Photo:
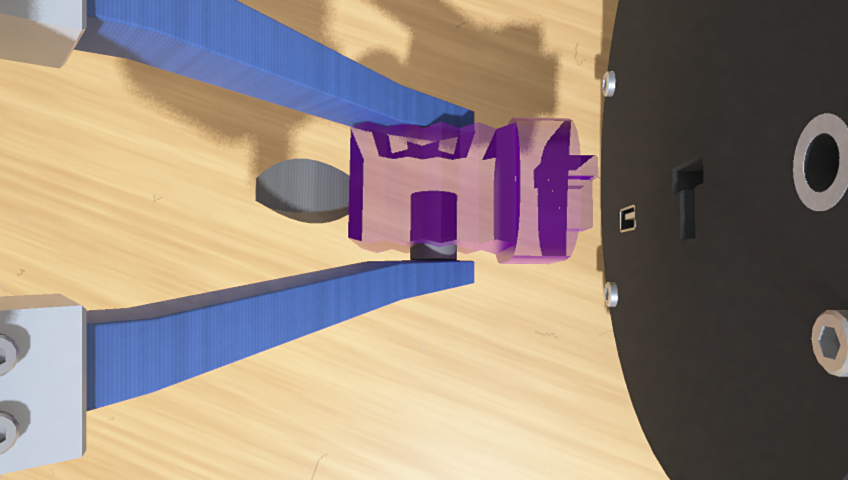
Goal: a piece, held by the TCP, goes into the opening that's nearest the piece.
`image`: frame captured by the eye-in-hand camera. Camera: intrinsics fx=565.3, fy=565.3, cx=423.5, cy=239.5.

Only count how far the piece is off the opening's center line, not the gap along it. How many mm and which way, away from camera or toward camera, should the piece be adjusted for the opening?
6 mm toward the camera.
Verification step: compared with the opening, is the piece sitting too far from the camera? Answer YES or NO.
YES
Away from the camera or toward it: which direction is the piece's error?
Away from the camera.
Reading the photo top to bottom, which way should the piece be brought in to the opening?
Toward the bottom
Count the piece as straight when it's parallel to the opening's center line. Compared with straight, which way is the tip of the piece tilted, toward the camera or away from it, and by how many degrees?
Away from the camera, 5°
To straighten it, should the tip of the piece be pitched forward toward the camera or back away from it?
The tip should be pitched forward toward the camera.
